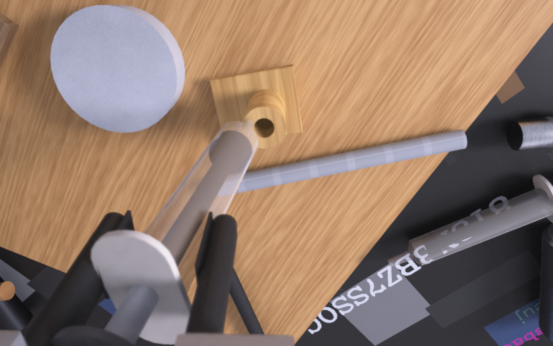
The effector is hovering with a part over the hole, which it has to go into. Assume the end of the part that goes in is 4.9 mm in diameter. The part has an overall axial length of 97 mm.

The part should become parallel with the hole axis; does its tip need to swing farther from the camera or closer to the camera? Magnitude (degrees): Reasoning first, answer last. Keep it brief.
Tip at (248, 123)
50 mm back along its center line: (202, 198)
If it were straight, that would be at (233, 182)
The difference has a component of 22.3 px farther from the camera
At about 3.51 px/mm, that's 22.3 / 3.51 = 6.4 mm
Its back end leans asin(6.4 / 50) = 7° that way, so its tip points closer to the camera
So: farther, 7°

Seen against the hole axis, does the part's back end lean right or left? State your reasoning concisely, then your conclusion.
Tip at (248, 123)
50 mm back along its center line: (202, 198)
If it were straight, that would be at (233, 182)
The difference has a component of 28.9 px left
At about 4.0 px/mm, that's 28.9 / 4.0 = 7.2 mm
Its back end leans asin(7.2 / 50) = 8° that way, so its tip points right
So: left

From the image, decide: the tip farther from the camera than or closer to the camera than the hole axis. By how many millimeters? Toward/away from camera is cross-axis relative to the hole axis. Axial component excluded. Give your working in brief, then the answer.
Tip at (248, 123), hole at (264, 128)
Gap along the axis ≈ 1.2 mm
Pushed straight in, it lands at (248, 122)
Its miss has a component of 2.7 px closer to the camera
Scale that way ≈ 2.59 px/mm
Offset = 2.7 / 2.59 = 1.0 mm
So: closer, 1.0 mm
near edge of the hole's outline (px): (265, 118)
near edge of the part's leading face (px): (248, 118)
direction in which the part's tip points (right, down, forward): [0.17, -0.50, 0.85]
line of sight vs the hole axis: 18°
